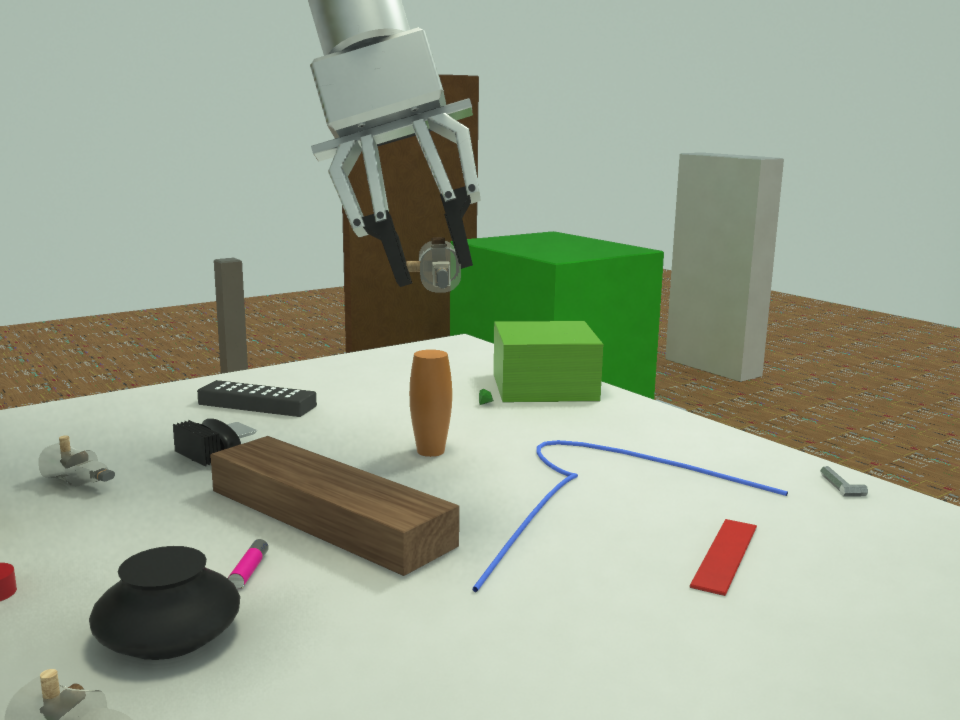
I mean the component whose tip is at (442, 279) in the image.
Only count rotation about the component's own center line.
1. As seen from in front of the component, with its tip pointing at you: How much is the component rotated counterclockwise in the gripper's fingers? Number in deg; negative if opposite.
-15

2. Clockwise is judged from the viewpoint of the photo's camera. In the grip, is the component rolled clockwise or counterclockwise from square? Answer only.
clockwise
